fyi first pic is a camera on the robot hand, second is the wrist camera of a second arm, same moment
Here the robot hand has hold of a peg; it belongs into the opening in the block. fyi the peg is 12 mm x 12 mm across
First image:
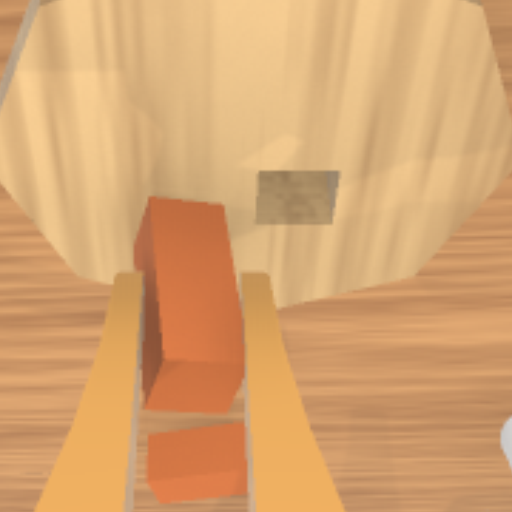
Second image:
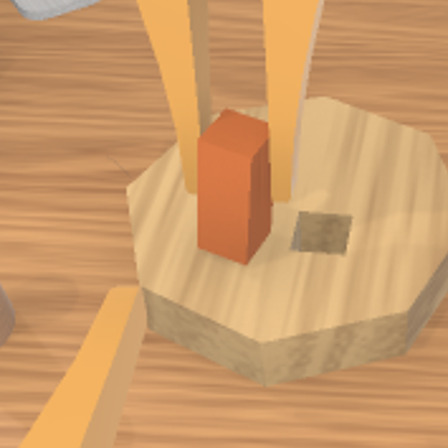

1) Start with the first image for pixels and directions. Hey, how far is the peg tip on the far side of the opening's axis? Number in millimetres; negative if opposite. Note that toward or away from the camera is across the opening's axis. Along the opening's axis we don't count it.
4.5
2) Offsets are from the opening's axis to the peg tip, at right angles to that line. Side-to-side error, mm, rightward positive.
-18.8 mm
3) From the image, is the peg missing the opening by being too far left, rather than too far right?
Yes
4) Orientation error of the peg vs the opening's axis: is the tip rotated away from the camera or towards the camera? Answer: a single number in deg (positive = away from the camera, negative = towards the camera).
2.5
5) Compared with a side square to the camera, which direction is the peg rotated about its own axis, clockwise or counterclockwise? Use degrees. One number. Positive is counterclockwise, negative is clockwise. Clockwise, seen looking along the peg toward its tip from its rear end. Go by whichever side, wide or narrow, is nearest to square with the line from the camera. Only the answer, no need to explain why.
-18.2
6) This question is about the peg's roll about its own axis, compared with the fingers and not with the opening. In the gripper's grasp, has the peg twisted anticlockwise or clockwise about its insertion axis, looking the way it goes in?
Clockwise
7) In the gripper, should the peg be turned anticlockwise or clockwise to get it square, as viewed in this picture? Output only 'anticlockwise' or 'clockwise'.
anticlockwise
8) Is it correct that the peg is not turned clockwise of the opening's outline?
No
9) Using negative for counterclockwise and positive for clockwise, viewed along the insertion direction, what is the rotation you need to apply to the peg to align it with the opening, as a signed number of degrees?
-14.6°
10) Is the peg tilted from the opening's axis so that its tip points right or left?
Left
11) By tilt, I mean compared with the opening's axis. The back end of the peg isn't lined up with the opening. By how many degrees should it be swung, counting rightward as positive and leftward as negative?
-5.9°
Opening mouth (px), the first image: (296, 198)
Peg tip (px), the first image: (177, 226)
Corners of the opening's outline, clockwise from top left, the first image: (258, 171), (340, 171), (332, 224), (254, 224)
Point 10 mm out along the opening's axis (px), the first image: (301, 248)
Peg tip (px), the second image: (234, 239)
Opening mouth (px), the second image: (321, 232)
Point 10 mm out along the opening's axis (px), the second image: (320, 200)
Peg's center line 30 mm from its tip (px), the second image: (238, 132)
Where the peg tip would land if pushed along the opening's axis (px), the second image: (235, 242)
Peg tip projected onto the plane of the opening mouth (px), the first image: (177, 221)
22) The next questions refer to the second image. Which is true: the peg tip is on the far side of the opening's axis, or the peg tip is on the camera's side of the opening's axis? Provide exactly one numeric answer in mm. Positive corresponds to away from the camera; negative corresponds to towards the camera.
-0.7
